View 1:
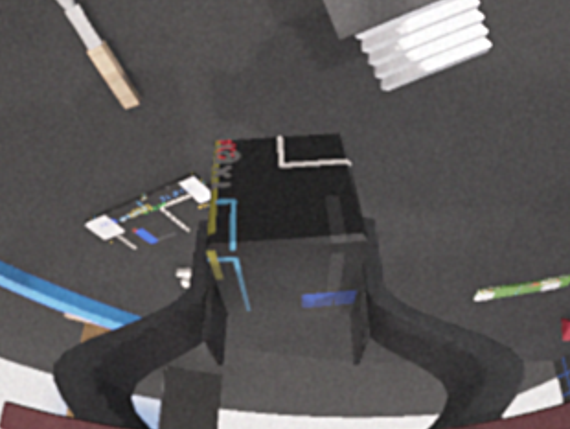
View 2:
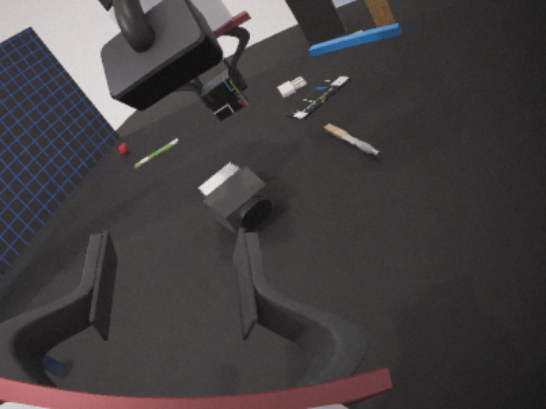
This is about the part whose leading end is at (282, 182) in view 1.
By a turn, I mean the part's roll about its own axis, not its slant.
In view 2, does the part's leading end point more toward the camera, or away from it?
Toward

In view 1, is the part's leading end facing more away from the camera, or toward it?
Toward

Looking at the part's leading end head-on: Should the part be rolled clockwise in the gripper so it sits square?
Yes

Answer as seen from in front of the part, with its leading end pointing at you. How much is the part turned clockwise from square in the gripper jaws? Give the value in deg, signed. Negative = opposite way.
-4
